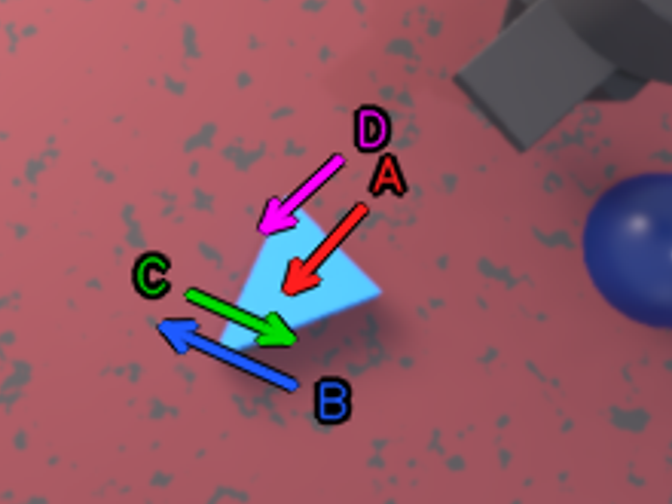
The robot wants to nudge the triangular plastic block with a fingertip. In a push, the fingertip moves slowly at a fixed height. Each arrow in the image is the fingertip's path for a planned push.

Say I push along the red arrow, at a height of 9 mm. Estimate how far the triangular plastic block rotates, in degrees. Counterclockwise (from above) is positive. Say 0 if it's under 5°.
0
